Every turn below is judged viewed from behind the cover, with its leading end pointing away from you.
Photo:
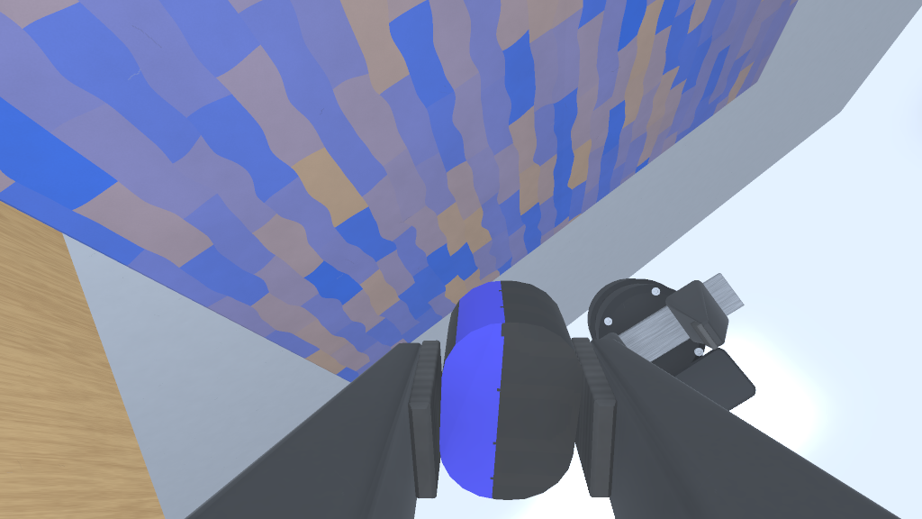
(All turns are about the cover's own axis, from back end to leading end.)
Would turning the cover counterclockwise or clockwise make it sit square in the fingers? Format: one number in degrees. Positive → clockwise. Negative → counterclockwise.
-5

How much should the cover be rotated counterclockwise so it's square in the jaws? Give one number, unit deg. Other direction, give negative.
+5
